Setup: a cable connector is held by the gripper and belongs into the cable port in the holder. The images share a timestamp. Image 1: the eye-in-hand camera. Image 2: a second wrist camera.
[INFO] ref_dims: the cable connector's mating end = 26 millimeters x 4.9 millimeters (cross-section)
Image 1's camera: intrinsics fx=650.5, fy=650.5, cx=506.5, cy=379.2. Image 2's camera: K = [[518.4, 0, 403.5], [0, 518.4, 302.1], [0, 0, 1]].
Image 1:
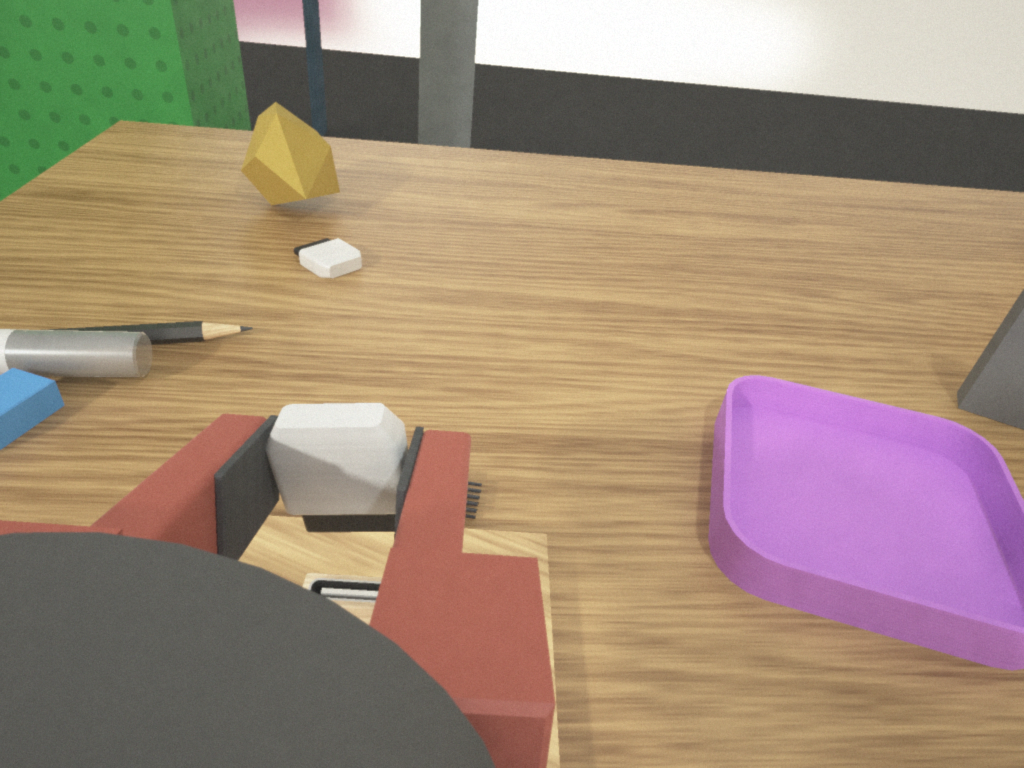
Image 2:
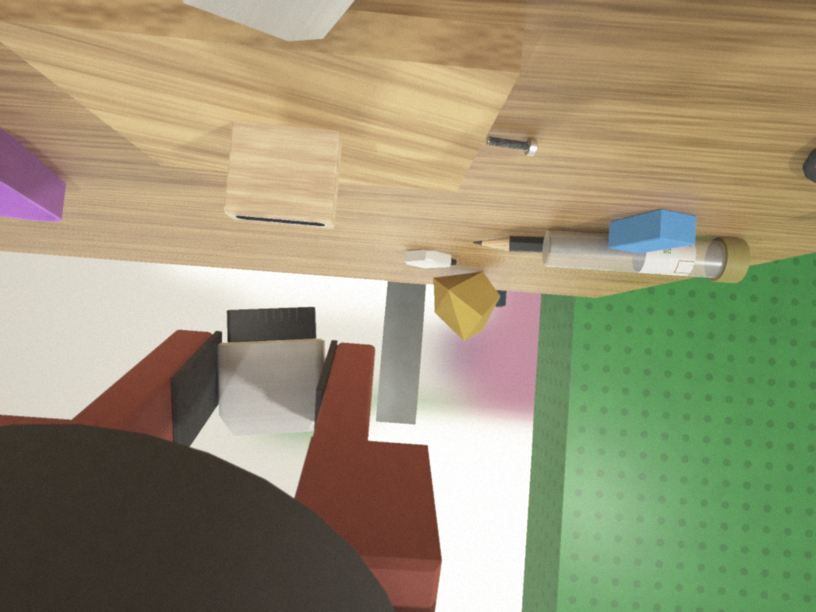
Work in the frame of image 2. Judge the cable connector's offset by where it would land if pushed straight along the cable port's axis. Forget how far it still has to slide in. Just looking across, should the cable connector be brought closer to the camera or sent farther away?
closer

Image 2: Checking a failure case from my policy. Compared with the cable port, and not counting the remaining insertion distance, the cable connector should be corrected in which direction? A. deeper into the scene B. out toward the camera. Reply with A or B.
B

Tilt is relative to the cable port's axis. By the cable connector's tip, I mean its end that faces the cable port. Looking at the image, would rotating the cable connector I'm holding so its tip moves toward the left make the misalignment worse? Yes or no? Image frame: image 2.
Yes
